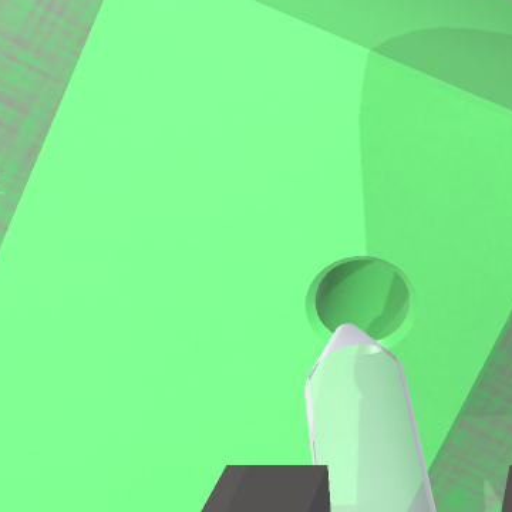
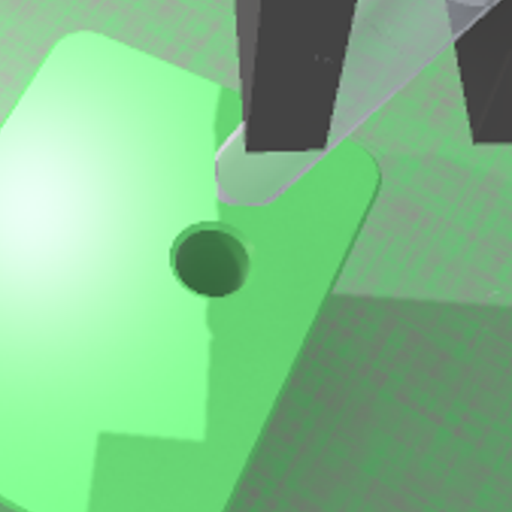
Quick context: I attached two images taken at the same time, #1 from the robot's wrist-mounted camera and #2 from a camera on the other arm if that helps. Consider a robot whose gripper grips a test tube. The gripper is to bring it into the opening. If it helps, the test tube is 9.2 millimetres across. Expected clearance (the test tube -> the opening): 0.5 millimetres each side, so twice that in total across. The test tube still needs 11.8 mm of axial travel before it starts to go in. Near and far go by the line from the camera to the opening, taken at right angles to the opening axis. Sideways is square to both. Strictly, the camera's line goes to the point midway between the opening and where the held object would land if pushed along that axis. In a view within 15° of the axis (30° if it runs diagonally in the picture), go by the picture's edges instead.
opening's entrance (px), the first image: [361, 305]
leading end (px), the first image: [346, 333]
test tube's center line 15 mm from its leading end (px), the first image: [363, 433]
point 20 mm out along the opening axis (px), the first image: [338, 414]
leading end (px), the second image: [225, 195]
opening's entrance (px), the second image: [213, 260]
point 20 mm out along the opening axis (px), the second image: [237, 190]
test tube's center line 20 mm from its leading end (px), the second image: [291, 129]
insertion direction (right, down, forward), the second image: [0.05, 0.43, 0.90]
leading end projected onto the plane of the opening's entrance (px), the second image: [212, 235]
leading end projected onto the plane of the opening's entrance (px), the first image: [359, 275]

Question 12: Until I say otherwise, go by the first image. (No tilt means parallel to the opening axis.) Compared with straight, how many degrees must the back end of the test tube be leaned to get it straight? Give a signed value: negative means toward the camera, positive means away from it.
-3°

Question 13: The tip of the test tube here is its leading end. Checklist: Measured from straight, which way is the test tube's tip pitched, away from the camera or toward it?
The tip is pitched 3° toward the camera.

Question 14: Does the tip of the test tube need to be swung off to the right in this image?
Yes.

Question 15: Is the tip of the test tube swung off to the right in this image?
No.

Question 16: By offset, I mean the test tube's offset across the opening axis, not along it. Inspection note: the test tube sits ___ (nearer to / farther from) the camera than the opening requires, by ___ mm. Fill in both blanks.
Nearer to, 4 mm

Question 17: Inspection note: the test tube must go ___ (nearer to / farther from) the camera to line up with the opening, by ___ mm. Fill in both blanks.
Farther from, 4 mm
